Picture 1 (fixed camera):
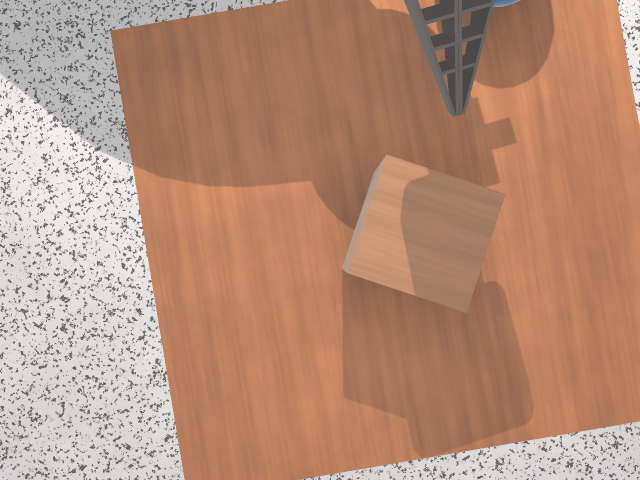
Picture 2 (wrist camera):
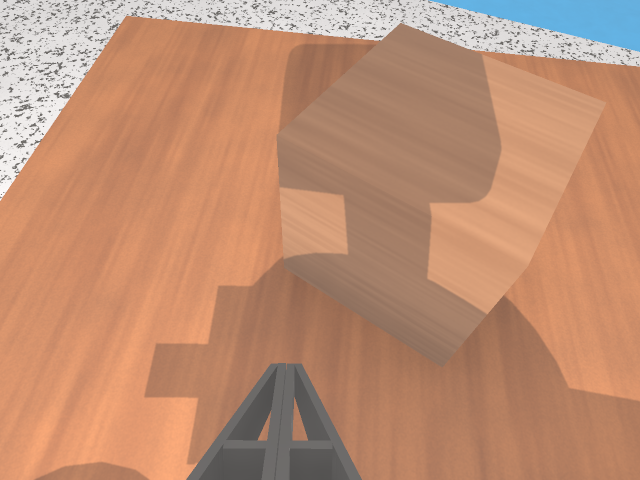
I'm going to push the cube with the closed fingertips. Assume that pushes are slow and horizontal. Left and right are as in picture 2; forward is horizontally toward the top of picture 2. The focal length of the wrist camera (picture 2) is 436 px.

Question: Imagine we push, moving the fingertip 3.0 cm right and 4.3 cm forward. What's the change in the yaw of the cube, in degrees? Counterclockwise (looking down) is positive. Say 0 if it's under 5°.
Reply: 0

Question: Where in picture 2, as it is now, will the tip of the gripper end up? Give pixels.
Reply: [398, 227]

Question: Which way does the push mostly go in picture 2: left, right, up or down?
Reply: up

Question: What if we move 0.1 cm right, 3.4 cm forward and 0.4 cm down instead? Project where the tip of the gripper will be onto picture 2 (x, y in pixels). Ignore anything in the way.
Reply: [297, 258]

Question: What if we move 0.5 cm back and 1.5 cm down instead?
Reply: [286, 417]
